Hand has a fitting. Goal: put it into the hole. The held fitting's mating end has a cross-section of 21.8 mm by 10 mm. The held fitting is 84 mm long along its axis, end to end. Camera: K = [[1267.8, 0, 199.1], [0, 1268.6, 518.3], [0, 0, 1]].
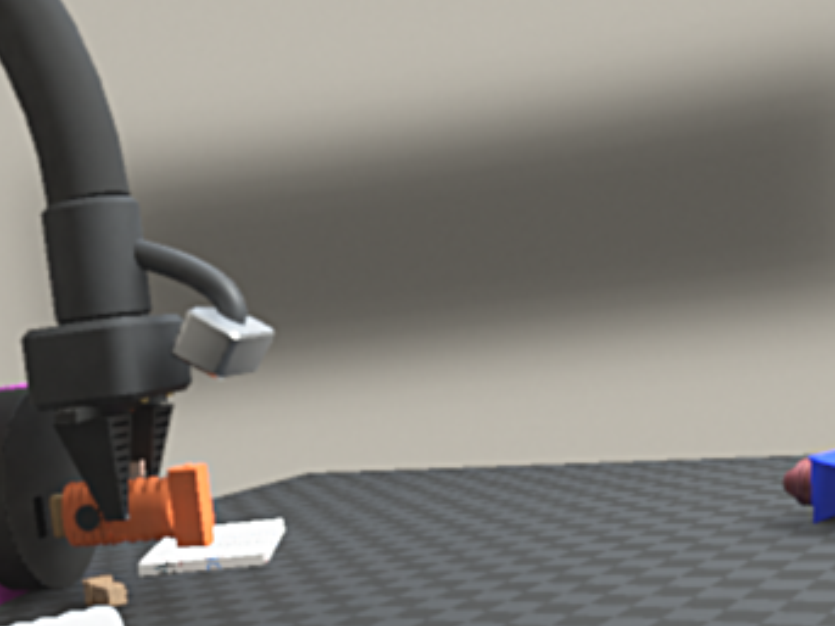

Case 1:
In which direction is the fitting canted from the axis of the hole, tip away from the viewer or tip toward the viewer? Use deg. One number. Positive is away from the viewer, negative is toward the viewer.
0
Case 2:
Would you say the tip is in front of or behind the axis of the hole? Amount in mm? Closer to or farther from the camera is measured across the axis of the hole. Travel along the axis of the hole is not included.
Can't tell exactly from this view: probably between 6 mm in front and 5 mm behind. A closer look or another angle would help.
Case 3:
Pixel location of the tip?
(56, 516)
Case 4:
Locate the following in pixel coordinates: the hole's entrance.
(40, 517)
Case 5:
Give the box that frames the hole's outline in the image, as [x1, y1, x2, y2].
[32, 495, 47, 540]
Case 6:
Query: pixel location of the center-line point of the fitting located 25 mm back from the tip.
(99, 513)
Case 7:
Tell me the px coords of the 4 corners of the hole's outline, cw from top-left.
(32, 498), (42, 495), (47, 536), (38, 540)
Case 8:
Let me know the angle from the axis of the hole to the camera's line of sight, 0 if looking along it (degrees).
61
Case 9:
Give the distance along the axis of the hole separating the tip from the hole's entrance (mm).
9
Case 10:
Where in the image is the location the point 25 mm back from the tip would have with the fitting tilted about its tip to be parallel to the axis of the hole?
(99, 513)
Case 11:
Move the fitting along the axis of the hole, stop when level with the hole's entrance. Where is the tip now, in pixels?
(40, 517)
